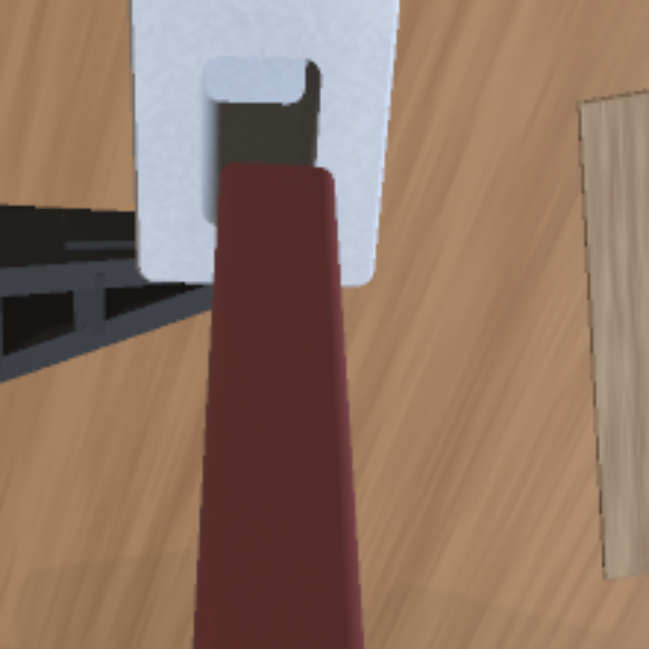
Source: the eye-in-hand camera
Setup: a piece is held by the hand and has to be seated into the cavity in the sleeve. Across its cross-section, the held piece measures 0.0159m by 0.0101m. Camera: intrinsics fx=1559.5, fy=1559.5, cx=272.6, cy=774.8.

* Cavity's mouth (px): (259, 145)
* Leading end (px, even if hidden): (272, 246)
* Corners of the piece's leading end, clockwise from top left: (229, 166), (325, 172), (313, 320), (223, 316)
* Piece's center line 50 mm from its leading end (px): (272, 588)
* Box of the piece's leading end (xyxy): [223, 166, 325, 320]
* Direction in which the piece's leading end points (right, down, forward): [0.00, -0.71, 0.71]
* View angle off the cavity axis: 27 deg
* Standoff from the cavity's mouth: 11.5 mm
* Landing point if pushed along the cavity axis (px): (270, 182)
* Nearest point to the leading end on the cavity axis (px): (261, 209)
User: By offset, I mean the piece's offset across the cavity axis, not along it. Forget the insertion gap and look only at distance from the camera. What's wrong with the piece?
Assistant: Too far from the camera.
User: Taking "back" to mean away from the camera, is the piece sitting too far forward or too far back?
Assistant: too far back
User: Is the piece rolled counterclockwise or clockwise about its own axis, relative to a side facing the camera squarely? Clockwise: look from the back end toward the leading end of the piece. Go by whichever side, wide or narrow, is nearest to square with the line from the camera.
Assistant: Clockwise
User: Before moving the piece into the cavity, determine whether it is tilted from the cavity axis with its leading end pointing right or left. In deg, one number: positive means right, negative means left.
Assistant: 1
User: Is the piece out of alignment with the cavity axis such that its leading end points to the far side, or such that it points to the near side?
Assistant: Far side
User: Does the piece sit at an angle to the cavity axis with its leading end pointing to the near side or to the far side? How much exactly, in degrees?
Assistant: Far side, 4 deg
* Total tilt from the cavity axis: 4 deg
